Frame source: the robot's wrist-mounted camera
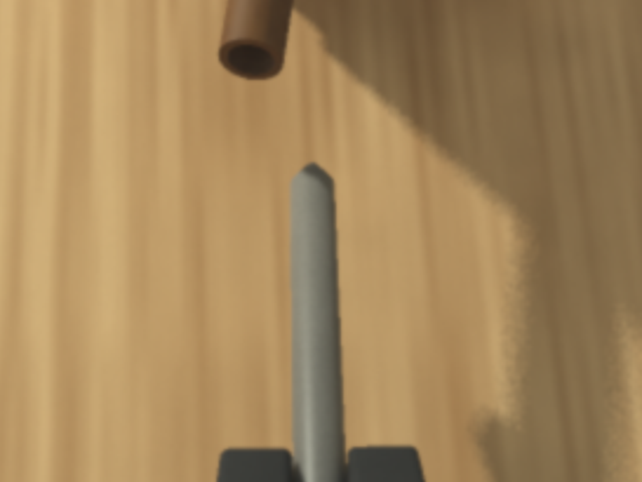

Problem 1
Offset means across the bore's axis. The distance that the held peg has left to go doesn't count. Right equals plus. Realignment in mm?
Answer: -11.2 mm
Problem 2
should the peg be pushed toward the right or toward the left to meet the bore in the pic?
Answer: toward the left
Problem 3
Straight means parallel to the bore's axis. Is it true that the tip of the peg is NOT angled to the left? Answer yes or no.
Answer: no
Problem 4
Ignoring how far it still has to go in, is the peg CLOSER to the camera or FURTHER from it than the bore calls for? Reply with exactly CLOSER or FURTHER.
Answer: FURTHER
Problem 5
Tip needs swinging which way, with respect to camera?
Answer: Toward the camera.
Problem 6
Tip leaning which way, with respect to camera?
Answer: Away from the camera.
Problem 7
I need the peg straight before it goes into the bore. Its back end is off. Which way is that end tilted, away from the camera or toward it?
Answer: Toward the camera.
